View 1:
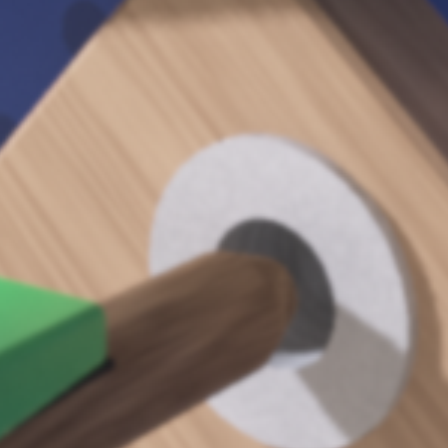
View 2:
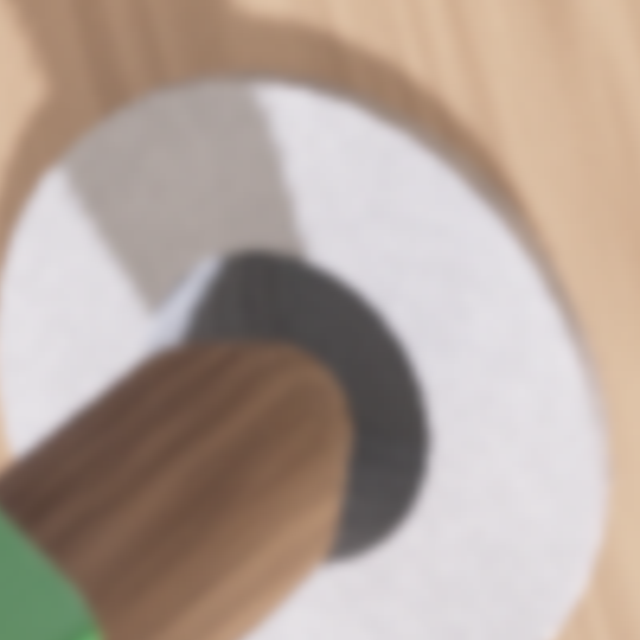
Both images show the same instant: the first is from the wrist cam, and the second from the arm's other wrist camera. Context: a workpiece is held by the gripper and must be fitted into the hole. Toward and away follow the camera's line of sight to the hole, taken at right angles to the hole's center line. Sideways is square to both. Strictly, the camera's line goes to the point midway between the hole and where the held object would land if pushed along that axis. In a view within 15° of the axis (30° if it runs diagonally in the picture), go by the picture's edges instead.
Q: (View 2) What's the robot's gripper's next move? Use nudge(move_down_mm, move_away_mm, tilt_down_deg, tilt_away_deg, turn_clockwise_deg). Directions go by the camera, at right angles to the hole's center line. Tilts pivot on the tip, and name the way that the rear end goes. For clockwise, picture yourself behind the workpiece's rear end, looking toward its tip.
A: nudge(-0.2, -0.1, 0, 0, 0)
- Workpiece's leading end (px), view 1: (268, 291)
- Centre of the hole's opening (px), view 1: (271, 293)
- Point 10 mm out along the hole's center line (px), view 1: (201, 329)
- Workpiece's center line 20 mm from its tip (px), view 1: (120, 368)
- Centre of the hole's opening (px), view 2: (283, 407)
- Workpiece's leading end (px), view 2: (283, 415)
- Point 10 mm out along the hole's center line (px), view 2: (172, 505)
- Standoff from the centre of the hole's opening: 0.2 mm
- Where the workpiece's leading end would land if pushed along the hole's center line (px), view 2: (284, 413)
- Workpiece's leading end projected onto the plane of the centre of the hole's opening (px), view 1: (269, 291)
